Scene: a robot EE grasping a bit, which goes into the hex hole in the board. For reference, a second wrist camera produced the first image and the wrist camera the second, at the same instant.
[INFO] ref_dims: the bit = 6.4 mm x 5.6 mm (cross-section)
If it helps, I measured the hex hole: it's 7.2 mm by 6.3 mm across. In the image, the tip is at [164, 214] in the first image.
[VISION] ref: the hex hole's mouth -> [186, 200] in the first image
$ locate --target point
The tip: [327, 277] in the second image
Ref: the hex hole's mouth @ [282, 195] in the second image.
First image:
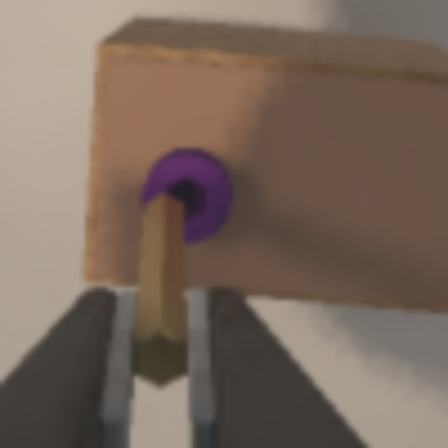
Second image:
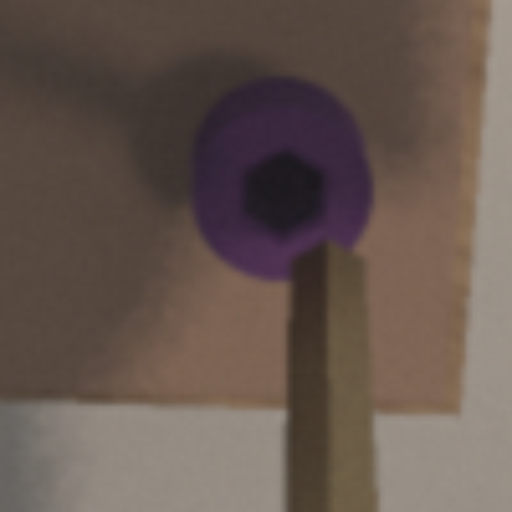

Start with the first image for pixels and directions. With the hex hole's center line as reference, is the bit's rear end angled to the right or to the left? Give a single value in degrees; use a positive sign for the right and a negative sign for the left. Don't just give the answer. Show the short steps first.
Tip at [164, 214]
50 mm back along its center line: [161, 308]
If it were straight, that would be at [139, 307]
The difference has a component of 22.2 px to the right
At about 8.97 px/mm, that's 22.2 / 8.97 = 2.5 mm
Its rear end leans asin(2.5 / 50) = 3° that way, so its tip points to the left
Answer: 3

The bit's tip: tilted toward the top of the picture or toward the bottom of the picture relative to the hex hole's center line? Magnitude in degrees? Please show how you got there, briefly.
Tip at [164, 214]
50 mm back along its center line: [161, 308]
If it were straight, that would be at [139, 307]
The difference has a component of 1.1 px toward the bottom of the picture
At about 8.63 px/mm, that's 1.1 / 8.63 = 0.1 mm
Its rear end leans asin(0.1 / 50) = 0° that way
Answer: 0°

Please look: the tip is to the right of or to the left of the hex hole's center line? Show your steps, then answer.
Tip at [164, 214], hex hole at [186, 200]
Gap along the axis ≈ 15.9 mm
Pushed straight in, it lands at [169, 193]
Its miss has a component of 16.8 px to the left
Scale that way ≈ 6.2 px/mm
Offset = 16.8 / 6.2 = 2.7 mm
Answer: Left

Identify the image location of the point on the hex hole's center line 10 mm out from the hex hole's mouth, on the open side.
[184, 212]

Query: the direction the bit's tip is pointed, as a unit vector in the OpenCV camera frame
[0.00, -0.26, 0.97]

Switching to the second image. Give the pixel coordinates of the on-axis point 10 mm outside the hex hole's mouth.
[287, 238]

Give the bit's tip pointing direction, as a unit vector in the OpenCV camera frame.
[-0.01, -0.20, 0.98]

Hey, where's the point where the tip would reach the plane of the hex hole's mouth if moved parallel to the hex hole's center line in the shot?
[316, 206]
